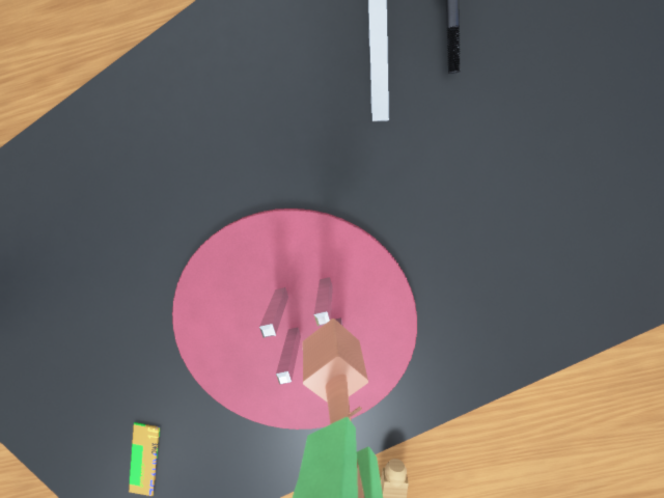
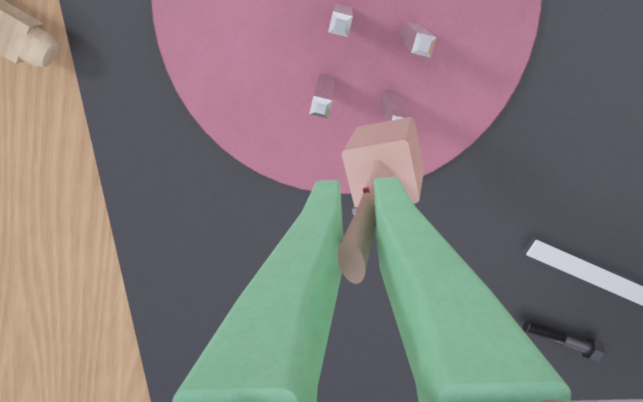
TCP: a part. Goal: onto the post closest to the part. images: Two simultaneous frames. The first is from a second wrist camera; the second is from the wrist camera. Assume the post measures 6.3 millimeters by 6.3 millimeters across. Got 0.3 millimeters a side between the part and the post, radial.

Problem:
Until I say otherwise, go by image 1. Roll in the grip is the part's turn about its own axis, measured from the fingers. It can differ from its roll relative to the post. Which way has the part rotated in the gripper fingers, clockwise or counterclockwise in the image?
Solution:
Counterclockwise
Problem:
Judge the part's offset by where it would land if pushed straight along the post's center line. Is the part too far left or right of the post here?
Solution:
right
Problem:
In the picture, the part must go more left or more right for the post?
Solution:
More left
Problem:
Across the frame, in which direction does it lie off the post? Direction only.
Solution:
right
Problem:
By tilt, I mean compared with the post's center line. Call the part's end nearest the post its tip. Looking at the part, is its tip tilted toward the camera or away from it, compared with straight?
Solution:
toward
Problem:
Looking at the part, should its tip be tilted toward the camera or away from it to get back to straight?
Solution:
away
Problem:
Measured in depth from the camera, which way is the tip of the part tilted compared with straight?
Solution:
Toward the camera
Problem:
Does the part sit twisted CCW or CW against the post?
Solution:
It sits twisted 28° CCW.
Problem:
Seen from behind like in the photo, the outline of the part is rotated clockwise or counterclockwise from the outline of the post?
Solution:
counterclockwise
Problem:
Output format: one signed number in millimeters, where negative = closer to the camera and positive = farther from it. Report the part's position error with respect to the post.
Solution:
1.9
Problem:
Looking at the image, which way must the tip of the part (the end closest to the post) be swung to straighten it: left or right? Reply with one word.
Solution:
right
